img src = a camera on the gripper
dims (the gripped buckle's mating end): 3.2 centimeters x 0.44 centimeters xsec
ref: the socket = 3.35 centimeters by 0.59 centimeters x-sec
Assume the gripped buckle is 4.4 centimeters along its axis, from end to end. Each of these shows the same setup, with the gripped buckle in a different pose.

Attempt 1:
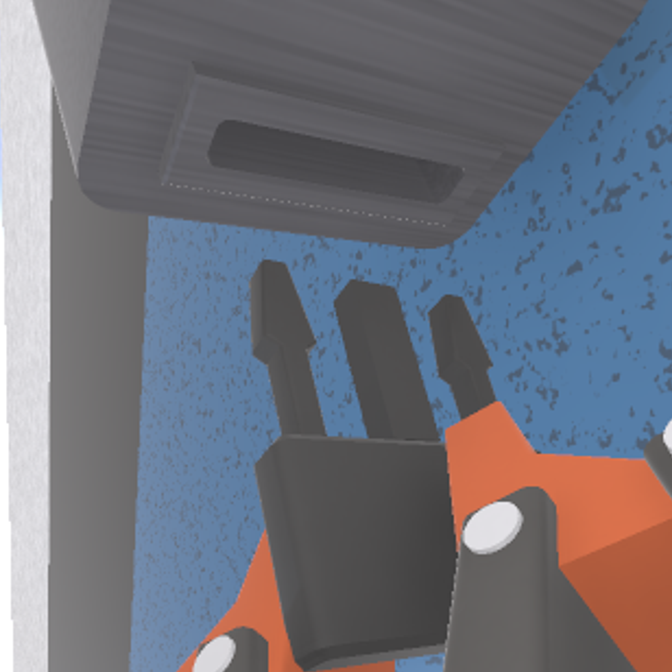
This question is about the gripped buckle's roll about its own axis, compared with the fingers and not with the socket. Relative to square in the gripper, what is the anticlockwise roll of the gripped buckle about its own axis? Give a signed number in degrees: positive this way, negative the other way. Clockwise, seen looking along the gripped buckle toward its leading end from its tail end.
27.8
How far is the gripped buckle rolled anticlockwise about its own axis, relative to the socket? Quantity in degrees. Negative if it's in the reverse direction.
-1.5
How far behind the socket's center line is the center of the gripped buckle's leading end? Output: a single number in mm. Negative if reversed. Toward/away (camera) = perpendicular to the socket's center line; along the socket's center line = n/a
7.4
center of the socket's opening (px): [346, 166]

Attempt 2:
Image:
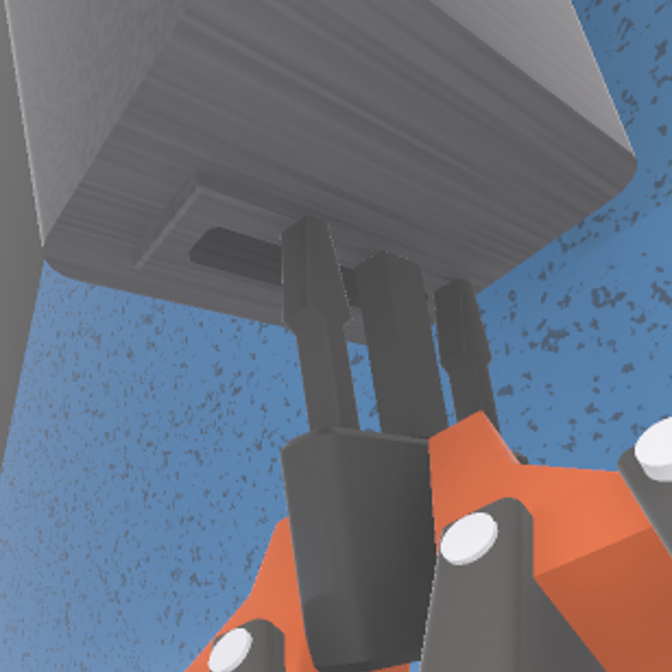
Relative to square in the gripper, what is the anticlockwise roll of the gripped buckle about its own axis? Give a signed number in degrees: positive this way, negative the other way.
15.0
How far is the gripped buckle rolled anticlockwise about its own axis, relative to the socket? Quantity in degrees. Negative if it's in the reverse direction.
-2.5
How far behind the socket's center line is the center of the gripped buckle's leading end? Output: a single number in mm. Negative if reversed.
-0.2
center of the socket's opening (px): [322, 279]

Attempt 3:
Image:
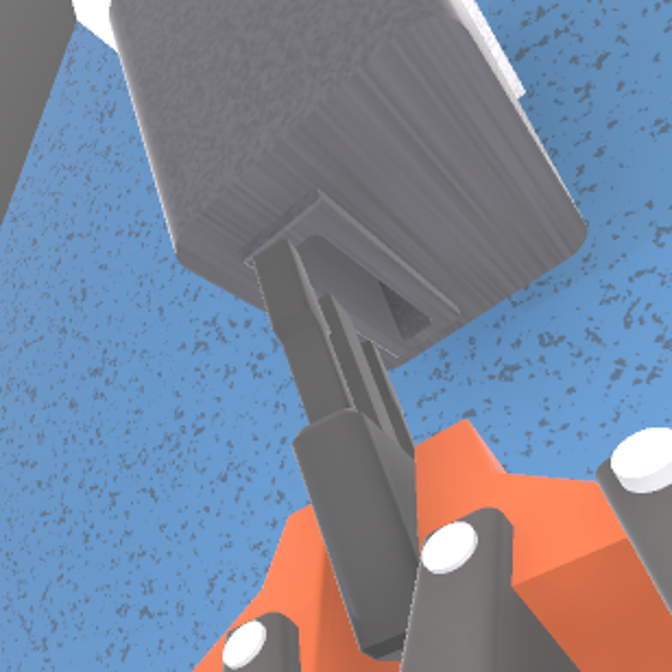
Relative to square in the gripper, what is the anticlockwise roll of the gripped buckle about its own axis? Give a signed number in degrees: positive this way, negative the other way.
-9.4
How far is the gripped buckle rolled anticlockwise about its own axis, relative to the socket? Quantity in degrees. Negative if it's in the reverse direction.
-11.9
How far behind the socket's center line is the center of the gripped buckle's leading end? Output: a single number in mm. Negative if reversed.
-15.6
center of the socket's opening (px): [366, 294]
